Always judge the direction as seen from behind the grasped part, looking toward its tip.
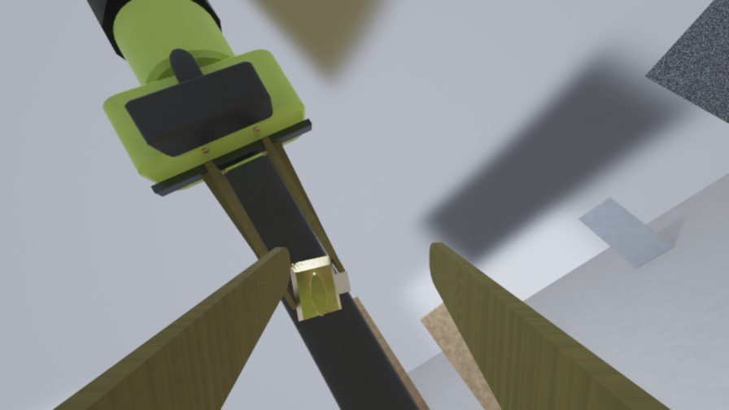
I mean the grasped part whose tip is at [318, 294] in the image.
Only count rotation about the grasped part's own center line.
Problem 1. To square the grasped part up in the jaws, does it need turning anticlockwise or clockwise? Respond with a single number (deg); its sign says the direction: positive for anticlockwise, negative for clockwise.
-20
